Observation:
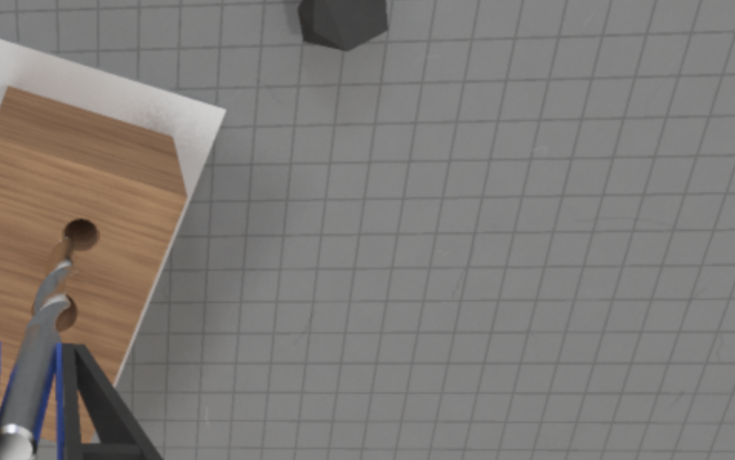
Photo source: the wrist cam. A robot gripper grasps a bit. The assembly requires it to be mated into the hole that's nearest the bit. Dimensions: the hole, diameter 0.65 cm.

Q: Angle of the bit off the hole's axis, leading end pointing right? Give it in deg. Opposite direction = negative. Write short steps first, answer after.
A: Leading end at (66,252)
50 mm back along its center line: (31,380)
If it were straight, that would be at (54,390)
The difference has a component of 23.8 px left
At about 7.12 px/mm, that's 23.8 / 7.12 = 3.3 mm
Its tail end leans asin(3.3 / 50) = 4° that way, so its leading end points right
Answer: +4
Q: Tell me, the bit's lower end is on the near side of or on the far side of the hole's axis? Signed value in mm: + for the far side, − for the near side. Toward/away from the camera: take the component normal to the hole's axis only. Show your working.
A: Leading end at (66,252), hole at (80,235)
Gap along the axis ≈ 1.9 mm
Pushed straight in, it lands at (66,248)
Its miss has a component of 13.4 px to the far side
Scale that way ≈ 4.93 px/mm
Offset = 13.4 / 4.93 = 2.7 mm
Answer: +2.7
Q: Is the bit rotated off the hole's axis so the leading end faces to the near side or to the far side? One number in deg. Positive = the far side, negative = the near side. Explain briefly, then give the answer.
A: Leading end at (66,252)
50 mm back along its center line: (31,380)
If it were straight, that would be at (54,390)
The difference has a component of 7.8 px to the near side
At about 6.1 px/mm, that's 7.8 / 6.1 = 1.3 mm
Its tail end leans asin(1.3 / 50) = 1° that way, so its leading end points to the far side
Answer: +1
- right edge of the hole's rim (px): (98,236)
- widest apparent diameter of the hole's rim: 35 px
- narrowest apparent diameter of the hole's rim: 32 px
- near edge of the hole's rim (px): (81,219)
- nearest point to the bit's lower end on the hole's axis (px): (80,239)
